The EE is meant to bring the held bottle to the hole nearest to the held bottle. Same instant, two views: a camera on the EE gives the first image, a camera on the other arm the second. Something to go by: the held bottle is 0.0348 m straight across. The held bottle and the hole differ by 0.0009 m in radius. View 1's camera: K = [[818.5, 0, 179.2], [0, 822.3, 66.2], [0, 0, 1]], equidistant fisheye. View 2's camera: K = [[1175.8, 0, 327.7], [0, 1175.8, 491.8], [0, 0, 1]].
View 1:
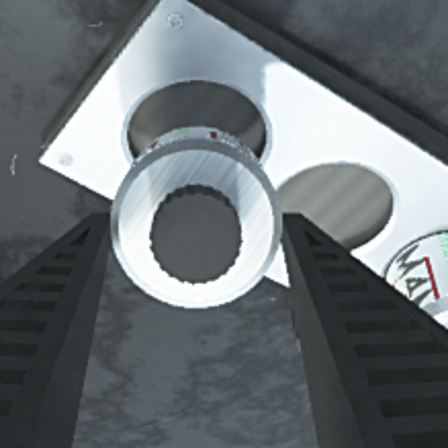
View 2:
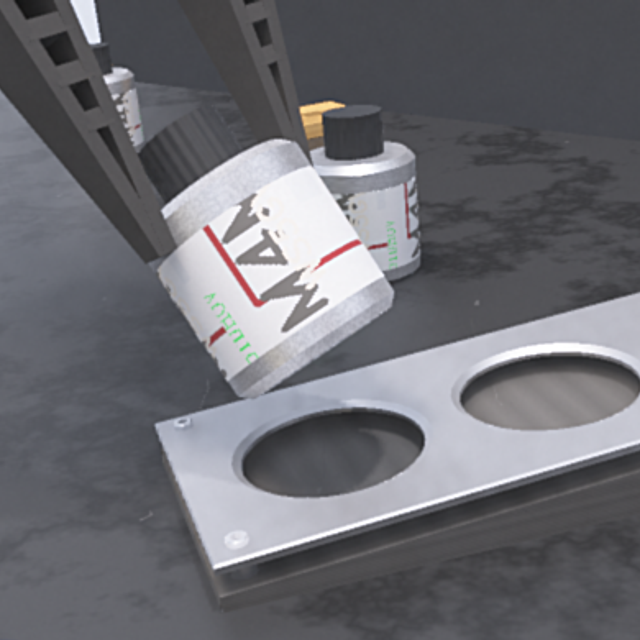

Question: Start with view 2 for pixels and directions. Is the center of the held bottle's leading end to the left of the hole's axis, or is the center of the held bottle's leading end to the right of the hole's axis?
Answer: right
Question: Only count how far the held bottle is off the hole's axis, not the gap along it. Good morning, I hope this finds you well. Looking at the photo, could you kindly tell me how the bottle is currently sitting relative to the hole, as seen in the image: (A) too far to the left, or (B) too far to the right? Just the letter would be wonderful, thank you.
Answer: B
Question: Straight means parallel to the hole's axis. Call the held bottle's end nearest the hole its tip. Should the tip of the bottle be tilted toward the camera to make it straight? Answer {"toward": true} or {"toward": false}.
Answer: {"toward": false}
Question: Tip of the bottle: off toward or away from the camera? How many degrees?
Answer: Toward, 23.4°
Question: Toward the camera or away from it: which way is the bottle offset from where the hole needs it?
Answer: Toward
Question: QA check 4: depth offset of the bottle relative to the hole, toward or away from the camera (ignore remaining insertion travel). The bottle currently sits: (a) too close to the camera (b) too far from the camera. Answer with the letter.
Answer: a
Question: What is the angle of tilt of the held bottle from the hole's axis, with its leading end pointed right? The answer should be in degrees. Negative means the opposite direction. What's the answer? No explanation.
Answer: 23.8
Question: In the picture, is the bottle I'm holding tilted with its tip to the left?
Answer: No
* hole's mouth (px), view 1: x=197, y=140
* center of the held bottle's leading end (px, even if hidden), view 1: x=196, y=197
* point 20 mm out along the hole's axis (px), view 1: x=196, y=192
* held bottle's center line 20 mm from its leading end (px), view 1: x=196, y=212
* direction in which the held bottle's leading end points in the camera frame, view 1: [0.02, 0.00, 1.00]
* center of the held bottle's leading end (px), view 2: x=321, y=353
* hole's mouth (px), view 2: x=331, y=445
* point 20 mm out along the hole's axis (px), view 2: x=315, y=351
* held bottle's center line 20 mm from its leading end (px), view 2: x=261, y=262
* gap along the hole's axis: 19.9 mm
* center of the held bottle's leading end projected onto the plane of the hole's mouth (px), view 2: x=338, y=447
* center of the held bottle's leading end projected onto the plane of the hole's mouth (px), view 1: x=196, y=145
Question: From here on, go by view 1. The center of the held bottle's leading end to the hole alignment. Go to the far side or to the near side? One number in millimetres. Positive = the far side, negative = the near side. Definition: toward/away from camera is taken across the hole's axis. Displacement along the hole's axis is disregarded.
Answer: -1.6
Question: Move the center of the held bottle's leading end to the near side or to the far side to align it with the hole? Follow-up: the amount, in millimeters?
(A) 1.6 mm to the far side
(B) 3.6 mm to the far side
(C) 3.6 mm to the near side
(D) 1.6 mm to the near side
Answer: D
